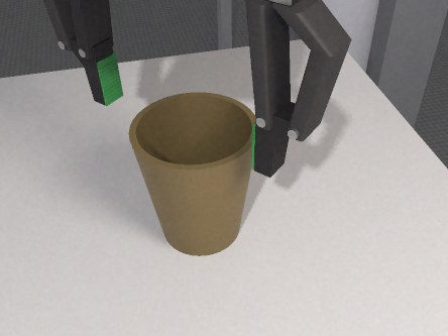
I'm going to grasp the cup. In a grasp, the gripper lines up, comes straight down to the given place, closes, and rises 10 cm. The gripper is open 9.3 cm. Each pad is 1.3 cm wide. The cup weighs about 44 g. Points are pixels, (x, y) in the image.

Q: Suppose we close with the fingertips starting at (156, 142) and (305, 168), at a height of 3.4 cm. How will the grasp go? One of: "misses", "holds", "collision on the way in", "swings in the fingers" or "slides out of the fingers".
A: slides out of the fingers
